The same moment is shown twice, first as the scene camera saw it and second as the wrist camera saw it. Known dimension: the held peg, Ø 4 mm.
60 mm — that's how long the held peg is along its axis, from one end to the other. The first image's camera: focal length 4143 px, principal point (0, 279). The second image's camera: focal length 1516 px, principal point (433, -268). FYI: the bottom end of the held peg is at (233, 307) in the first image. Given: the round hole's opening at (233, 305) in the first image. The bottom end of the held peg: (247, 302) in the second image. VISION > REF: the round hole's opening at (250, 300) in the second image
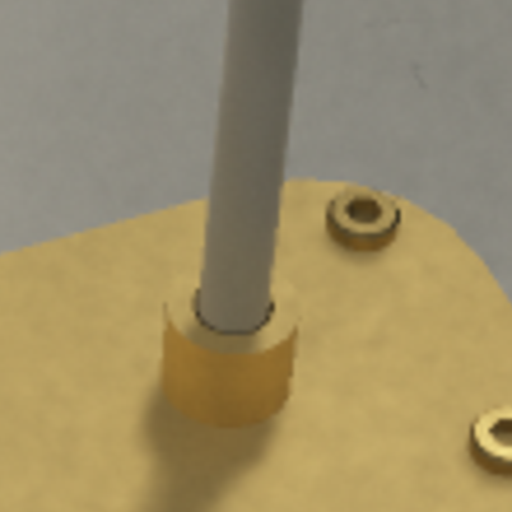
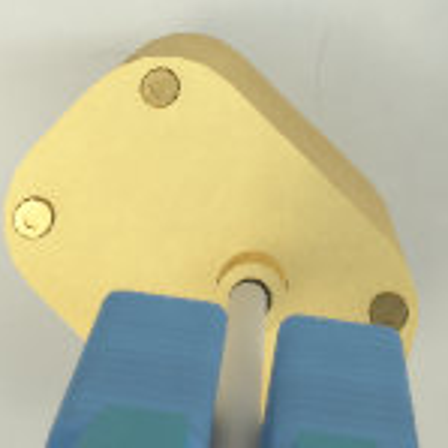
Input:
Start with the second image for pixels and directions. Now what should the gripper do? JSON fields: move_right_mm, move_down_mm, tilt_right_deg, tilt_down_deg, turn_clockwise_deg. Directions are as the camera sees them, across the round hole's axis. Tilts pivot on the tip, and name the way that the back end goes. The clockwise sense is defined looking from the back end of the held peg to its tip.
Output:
{"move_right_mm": 0.3, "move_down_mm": -0.1, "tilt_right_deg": 0, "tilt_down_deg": 0, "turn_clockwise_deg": 0}
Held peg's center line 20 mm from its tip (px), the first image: (260, 50)
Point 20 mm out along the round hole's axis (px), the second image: (244, 352)
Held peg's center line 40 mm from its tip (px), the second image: (235, 425)
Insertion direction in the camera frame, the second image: [-0.10, 0.13, 0.99]
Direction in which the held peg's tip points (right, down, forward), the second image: [-0.10, 0.13, 0.99]
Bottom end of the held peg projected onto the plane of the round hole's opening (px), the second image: (247, 301)
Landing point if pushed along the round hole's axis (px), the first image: (232, 309)
